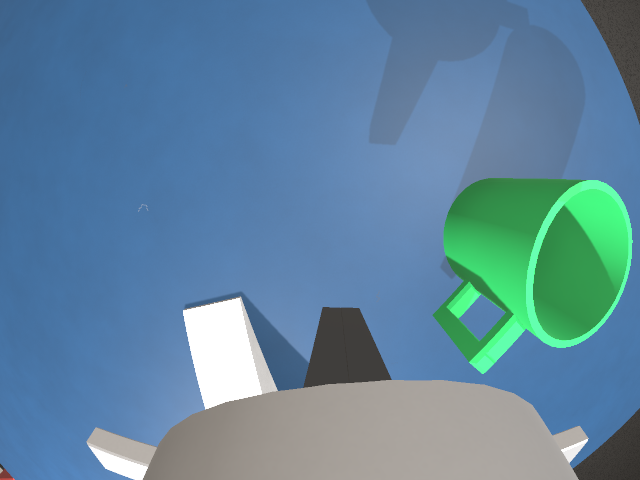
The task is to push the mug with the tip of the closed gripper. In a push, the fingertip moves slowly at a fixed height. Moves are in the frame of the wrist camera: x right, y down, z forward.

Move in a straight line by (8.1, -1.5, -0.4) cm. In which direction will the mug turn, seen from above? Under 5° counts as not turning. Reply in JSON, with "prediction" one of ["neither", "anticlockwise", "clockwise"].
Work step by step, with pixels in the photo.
The push goes from (340, 314) to (521, 273).
In the photo, it goes mostly right.
The center of mass is at (518, 254). Projected to the push's height, it's at (547, 266).
The push's line passes through the center of mass.
Pushing right, through the center of mass, slides it with almost no turn.
Answer: {"prediction": "neither"}

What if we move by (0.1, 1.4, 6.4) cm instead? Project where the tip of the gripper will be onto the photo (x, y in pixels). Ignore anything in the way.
(335, 312)

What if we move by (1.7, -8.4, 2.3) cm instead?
(371, 129)

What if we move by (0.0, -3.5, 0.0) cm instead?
(339, 226)

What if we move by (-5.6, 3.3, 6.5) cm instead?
(243, 338)

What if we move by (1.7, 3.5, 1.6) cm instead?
(372, 374)

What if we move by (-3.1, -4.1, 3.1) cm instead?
(273, 216)

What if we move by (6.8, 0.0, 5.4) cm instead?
(446, 289)
